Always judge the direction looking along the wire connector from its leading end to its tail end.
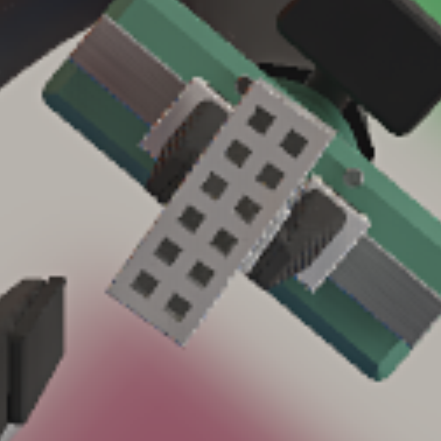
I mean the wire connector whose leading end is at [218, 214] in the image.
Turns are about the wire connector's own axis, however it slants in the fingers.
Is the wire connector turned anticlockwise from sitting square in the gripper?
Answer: Yes
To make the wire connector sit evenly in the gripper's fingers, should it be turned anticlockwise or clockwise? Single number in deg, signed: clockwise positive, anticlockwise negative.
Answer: 5
